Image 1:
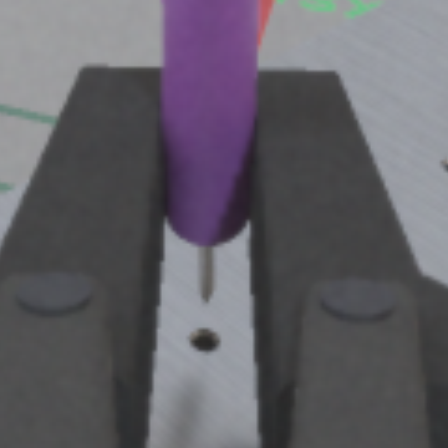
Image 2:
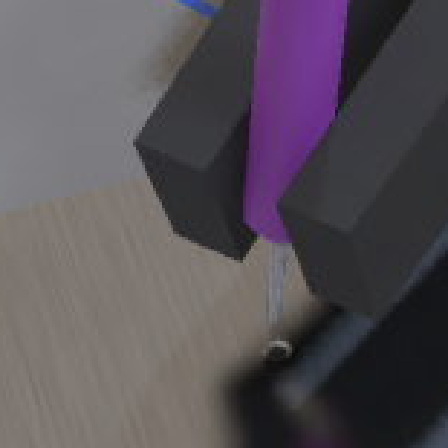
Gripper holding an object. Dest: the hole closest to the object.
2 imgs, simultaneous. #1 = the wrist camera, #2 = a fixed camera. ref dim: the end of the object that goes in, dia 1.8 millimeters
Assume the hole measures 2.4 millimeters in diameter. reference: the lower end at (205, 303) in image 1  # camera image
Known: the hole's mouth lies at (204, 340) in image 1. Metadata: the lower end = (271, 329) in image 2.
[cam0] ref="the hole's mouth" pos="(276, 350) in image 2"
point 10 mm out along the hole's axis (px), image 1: (216, 257)
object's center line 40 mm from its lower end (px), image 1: (210, 21)
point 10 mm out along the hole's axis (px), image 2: (261, 289)
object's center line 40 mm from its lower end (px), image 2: (303, 16)
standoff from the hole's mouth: 4.1 mm
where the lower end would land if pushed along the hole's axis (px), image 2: (277, 354)
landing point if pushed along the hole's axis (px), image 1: (201, 337)
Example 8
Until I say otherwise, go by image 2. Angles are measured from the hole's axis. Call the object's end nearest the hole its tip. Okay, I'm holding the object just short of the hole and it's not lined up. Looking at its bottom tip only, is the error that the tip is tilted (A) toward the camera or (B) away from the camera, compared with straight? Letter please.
A
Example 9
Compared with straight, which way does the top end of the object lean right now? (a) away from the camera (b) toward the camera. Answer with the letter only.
a
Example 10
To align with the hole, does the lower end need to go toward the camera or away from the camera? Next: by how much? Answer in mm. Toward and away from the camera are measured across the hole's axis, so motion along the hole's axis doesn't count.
away, 0.5 mm
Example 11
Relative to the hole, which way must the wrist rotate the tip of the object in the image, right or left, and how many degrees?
Right, 15 degrees
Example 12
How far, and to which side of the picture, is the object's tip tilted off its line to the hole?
15° to the left
